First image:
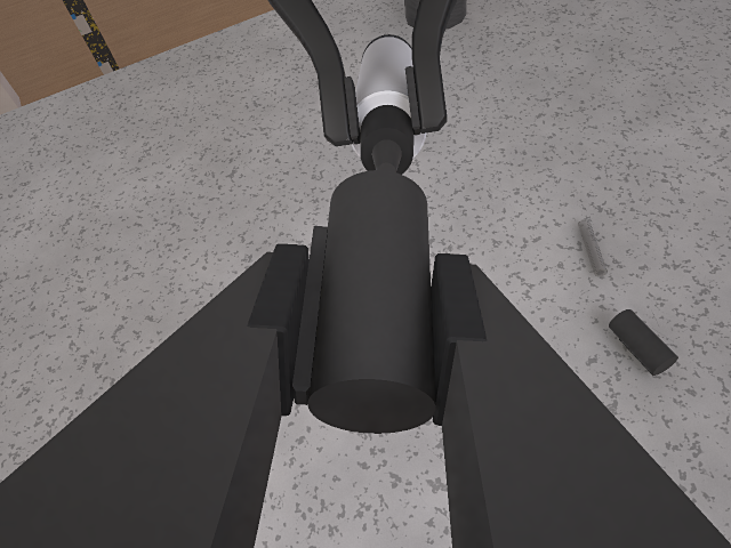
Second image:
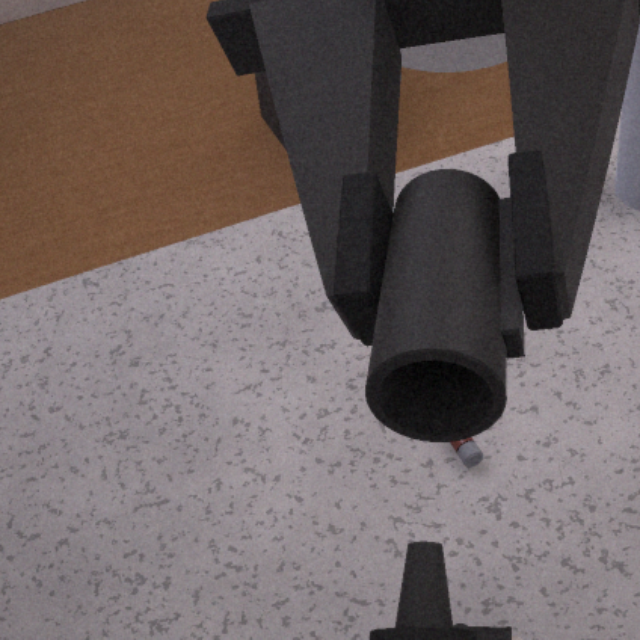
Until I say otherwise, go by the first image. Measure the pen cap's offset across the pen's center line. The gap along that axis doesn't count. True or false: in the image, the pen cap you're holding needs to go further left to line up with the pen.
False
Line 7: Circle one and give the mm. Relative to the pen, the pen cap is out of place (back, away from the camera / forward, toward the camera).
Forward, toward the camera, 0.8 mm
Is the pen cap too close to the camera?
Yes.
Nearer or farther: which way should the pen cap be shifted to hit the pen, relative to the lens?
Farther
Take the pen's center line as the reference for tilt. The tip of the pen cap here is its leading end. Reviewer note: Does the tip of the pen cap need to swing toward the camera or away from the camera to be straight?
The tip needs to swing 19° away from the camera.
